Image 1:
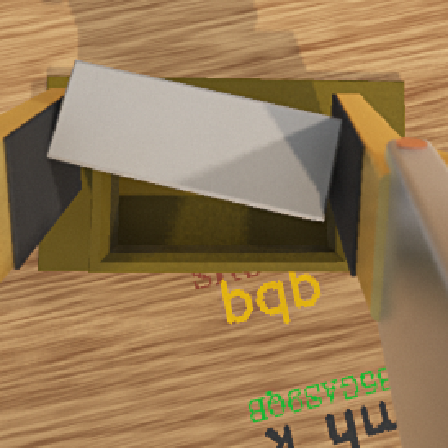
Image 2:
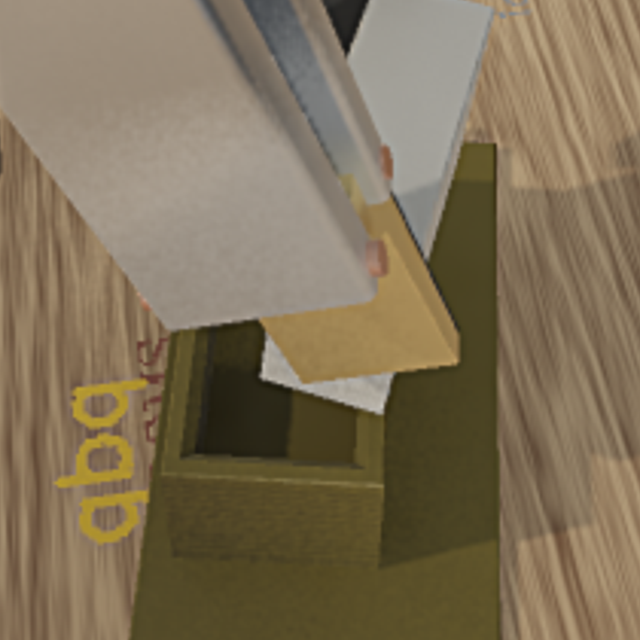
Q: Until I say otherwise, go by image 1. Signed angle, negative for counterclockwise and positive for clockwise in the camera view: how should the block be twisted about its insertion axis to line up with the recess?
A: -13°

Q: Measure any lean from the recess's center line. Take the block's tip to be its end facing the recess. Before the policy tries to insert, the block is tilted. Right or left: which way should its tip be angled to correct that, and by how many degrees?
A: Left, 3 degrees

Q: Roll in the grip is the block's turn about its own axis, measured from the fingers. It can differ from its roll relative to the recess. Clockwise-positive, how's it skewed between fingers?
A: +12°

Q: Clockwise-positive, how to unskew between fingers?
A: -12°

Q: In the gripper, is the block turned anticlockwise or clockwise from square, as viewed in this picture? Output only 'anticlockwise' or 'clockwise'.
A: clockwise

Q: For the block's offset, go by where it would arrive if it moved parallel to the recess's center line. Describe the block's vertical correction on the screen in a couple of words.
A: Move it down

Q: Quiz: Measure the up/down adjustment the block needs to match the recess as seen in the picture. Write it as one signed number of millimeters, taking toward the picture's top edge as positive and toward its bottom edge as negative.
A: -13 mm

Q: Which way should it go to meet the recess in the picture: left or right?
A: Right

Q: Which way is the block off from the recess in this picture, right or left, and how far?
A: Left, 4 mm

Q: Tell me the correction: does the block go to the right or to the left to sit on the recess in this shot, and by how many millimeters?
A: To the right, 4 millimeters

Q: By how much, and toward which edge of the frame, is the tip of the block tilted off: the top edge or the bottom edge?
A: 6° toward the bottom edge
